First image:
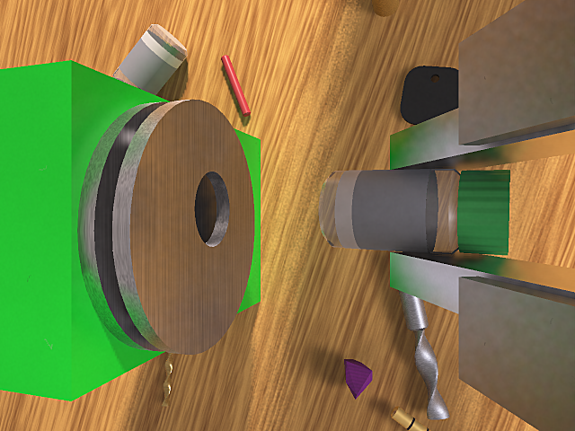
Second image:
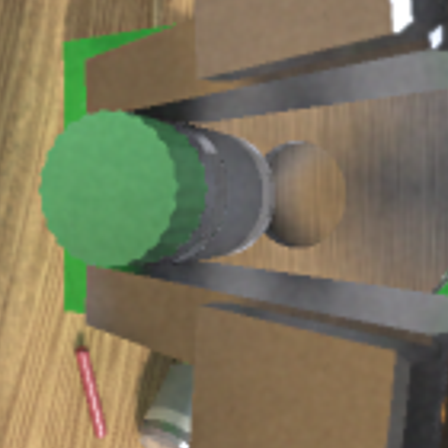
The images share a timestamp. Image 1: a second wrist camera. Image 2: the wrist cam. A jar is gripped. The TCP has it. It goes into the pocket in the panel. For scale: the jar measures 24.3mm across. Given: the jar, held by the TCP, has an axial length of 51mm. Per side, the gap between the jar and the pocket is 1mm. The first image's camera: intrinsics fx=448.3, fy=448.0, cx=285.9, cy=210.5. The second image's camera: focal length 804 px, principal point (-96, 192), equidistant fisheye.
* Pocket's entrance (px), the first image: (213, 209)
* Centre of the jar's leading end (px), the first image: (330, 208)
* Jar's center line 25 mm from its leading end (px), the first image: (410, 210)
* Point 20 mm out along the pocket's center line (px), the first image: (267, 209)
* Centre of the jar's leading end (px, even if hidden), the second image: (221, 195)
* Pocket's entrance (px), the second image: (296, 194)
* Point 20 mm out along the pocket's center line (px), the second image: (263, 194)
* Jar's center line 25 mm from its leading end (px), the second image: (174, 192)
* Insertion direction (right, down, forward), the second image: [0.77, 0.00, 0.64]
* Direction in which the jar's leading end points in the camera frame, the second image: [0.67, 0.02, 0.74]
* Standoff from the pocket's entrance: 42 mm
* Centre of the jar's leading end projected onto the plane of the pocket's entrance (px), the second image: (298, 194)
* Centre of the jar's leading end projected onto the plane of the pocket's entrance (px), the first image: (212, 209)

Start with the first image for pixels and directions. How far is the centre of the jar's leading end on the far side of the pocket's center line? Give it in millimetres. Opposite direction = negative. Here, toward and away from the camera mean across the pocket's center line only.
-1

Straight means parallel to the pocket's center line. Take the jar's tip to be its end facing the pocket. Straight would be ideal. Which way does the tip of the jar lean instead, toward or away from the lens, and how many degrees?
Away from the lens, 8°

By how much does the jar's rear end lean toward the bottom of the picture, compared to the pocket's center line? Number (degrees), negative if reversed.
+1
